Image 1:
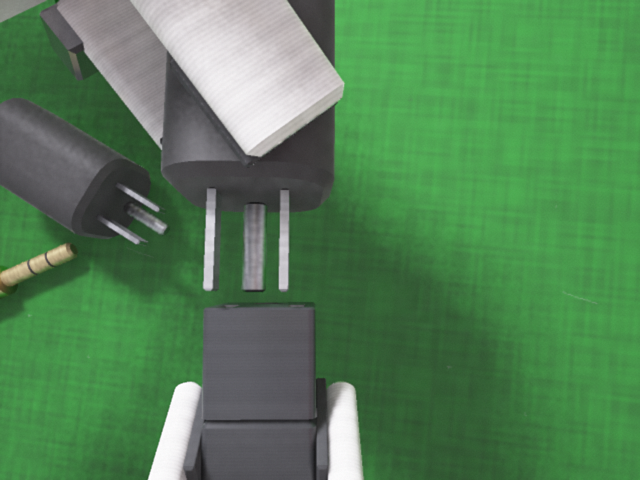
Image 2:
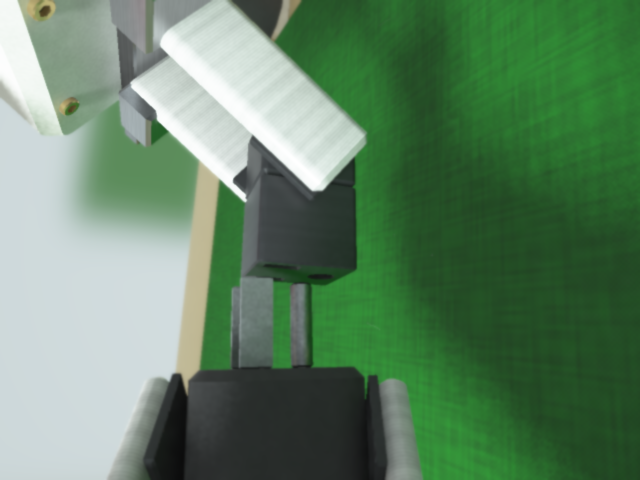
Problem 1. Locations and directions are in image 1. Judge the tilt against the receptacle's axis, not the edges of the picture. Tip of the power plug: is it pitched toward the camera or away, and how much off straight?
Toward, 2°

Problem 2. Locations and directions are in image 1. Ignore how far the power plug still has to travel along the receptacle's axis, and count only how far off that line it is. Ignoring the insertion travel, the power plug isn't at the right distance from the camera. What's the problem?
It's too close to the camera.

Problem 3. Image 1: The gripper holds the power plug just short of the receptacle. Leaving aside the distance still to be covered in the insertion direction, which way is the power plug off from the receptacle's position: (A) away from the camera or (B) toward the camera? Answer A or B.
B

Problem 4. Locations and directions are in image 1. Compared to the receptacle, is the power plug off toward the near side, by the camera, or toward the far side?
Toward the near side, 5.2 mm.

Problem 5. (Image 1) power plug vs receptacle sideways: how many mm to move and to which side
2.8 mm, right

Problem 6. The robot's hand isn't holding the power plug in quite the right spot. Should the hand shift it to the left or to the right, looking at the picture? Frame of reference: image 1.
It should shift it to the right.
